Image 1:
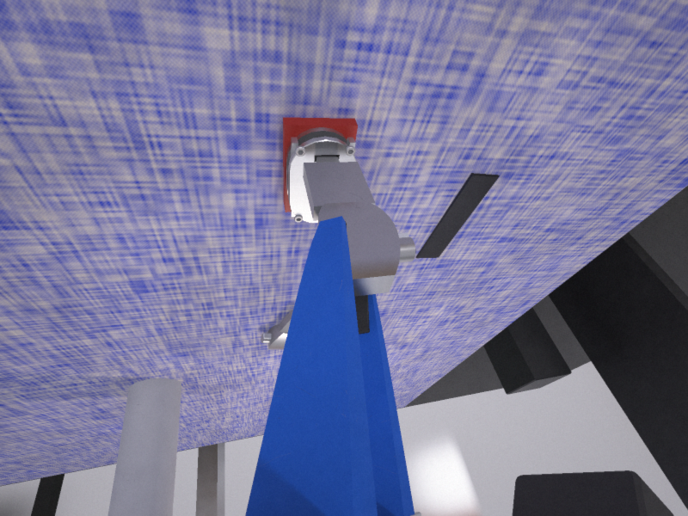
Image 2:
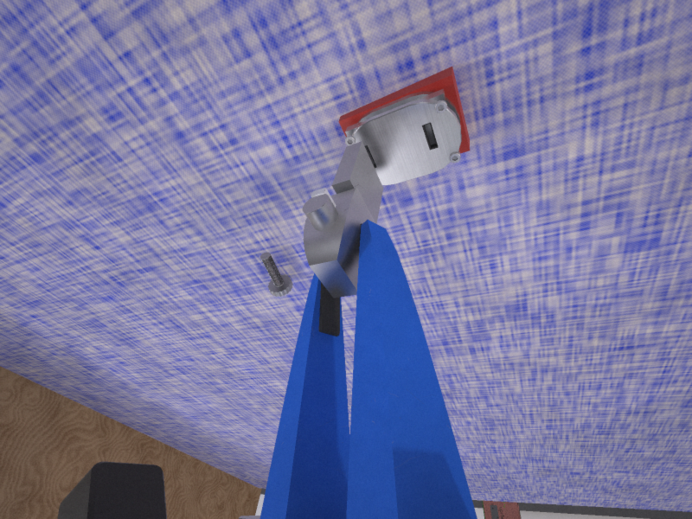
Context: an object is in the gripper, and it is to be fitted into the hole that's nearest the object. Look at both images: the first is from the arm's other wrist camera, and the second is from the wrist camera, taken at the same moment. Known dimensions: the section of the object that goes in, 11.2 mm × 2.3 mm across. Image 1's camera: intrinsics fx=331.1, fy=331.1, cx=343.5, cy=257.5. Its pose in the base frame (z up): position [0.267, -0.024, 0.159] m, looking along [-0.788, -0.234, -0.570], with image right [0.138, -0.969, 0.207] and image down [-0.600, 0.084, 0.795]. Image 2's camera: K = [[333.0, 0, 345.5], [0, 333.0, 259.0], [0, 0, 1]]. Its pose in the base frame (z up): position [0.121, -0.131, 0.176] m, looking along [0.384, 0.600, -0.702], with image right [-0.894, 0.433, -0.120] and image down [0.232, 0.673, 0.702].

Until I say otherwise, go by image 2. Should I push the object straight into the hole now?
Yes. It's lined up and straight, so push it straight in.
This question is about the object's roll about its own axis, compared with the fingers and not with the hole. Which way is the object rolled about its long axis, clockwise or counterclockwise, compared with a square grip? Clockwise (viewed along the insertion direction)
clockwise
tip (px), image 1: (326, 158)
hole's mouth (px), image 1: (326, 158)
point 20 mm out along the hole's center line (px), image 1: (334, 182)
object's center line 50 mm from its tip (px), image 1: (349, 226)
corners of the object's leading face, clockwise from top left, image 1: (316, 157), (337, 156), (336, 160), (316, 161)
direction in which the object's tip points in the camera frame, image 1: [-0.22, -0.75, 0.63]
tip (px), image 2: (368, 158)
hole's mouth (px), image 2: (368, 157)
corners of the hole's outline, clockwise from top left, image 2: (361, 148), (366, 146), (375, 166), (370, 168)
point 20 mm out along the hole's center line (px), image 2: (362, 179)
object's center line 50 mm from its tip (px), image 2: (350, 222)
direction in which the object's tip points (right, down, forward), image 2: [0.18, -0.72, 0.67]
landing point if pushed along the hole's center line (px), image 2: (368, 157)
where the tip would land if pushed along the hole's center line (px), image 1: (326, 158)
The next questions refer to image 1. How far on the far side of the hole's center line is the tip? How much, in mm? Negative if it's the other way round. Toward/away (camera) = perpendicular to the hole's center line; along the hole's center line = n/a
0
